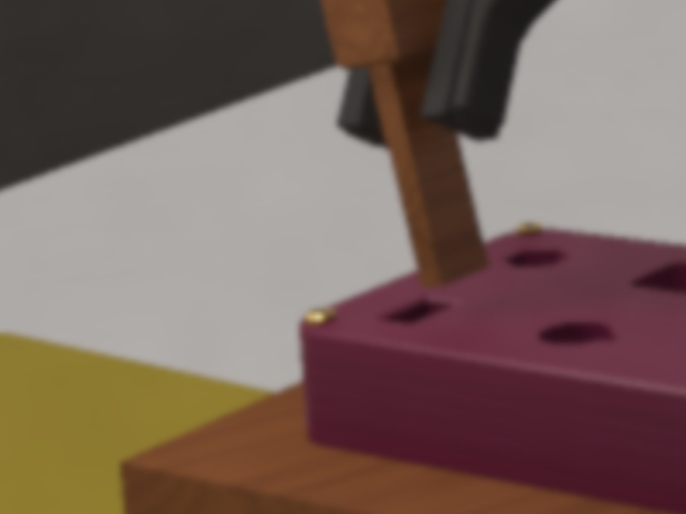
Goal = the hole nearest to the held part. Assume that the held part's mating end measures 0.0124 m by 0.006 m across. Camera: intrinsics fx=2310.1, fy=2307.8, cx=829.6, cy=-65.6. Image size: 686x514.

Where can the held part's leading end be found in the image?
(455, 277)
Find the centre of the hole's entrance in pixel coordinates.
(419, 309)
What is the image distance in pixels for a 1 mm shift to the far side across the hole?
1.5
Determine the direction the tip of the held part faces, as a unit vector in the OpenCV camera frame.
[0.22, 0.97, 0.06]
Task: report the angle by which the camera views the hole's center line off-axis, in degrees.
73.2
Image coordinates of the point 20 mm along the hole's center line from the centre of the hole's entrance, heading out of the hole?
(411, 207)
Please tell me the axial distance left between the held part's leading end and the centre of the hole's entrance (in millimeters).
6.3
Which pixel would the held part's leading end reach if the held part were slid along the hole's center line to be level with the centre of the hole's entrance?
(458, 309)
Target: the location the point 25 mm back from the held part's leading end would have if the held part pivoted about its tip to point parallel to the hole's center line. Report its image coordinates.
(446, 148)
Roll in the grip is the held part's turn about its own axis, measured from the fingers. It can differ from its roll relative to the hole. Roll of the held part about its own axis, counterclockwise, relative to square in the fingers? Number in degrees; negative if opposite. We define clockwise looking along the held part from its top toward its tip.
0.0
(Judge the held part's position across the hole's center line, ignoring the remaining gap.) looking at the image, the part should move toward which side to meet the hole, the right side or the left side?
the left side
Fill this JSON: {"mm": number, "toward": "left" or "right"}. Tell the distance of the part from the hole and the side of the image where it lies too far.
{"mm": 7.2, "toward": "right"}
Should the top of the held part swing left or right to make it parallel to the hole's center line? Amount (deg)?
9.1° right
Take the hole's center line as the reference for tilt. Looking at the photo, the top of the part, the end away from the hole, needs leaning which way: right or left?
right
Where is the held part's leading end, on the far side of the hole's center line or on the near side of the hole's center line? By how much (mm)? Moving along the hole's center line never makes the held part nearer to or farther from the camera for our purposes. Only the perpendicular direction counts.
Unclear from this view: somewhere between 5.0 mm to the near side and 5.0 mm to the far side. A closer look or another angle would help.
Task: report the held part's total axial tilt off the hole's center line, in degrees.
11.2
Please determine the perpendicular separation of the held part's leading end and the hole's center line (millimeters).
7.6
